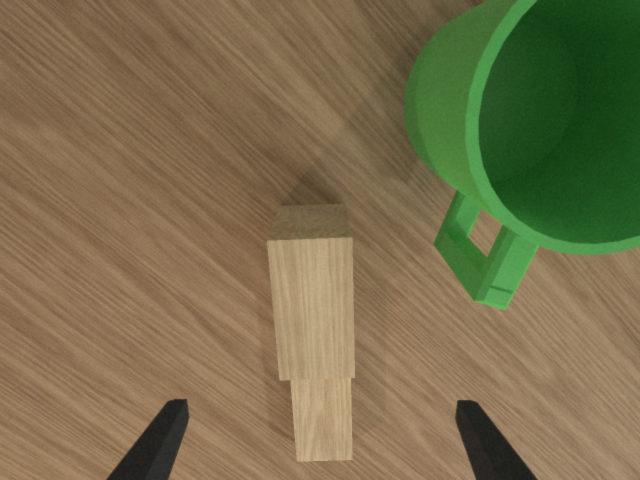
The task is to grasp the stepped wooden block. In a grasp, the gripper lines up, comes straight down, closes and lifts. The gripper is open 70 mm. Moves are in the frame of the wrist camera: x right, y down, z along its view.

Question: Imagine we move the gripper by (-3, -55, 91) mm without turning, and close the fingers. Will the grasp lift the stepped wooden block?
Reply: Yes.

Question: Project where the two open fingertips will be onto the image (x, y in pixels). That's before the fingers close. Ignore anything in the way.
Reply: (241, 217) and (388, 217)

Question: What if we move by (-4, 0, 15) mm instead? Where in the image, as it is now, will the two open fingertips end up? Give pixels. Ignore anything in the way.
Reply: (191, 388) and (427, 388)

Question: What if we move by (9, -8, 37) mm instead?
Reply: (245, 343) and (447, 343)

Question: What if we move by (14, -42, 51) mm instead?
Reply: (267, 245) and (451, 245)

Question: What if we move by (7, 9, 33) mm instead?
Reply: (237, 396) and (444, 397)

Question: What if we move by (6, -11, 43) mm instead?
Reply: (240, 330) and (433, 330)

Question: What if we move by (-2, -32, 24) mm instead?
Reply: (206, 276) and (427, 276)

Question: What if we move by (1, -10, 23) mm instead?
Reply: (212, 347) and (435, 347)

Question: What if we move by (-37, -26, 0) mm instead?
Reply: (45, 310) and (313, 310)
